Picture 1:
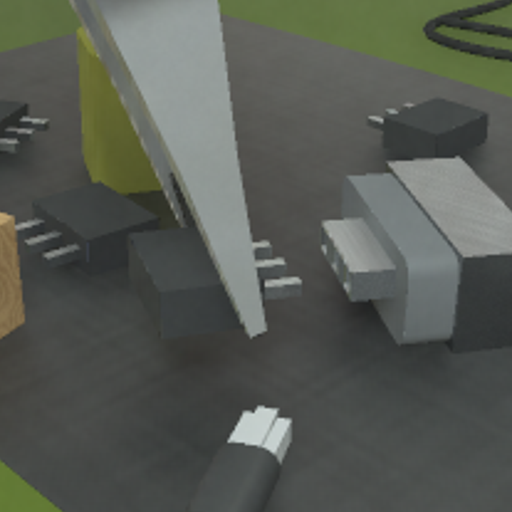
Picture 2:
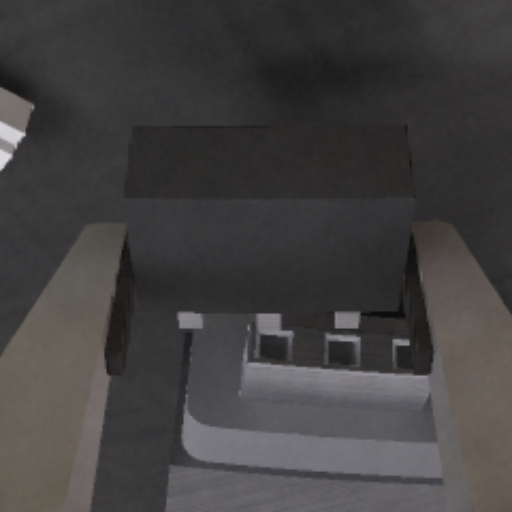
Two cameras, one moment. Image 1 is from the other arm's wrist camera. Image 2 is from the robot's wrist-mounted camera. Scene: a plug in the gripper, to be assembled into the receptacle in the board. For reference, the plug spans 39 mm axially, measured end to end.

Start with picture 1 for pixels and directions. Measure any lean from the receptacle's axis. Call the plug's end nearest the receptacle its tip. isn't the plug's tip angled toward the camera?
no

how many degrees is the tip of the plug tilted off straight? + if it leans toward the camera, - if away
-6°

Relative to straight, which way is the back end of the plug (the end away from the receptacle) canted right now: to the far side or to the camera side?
Camera side

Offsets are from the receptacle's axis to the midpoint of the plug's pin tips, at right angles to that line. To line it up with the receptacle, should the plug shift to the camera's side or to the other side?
the other side

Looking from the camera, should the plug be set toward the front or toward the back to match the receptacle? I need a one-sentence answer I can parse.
It should be set toward the back.

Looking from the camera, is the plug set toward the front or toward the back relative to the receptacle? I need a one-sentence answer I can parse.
It is set toward the front.

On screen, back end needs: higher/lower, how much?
Higher, 2°

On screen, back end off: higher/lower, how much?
Lower, 2°

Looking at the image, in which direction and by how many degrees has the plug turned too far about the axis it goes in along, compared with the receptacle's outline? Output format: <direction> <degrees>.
counterclockwise 3

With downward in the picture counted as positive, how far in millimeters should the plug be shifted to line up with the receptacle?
-0.7 mm
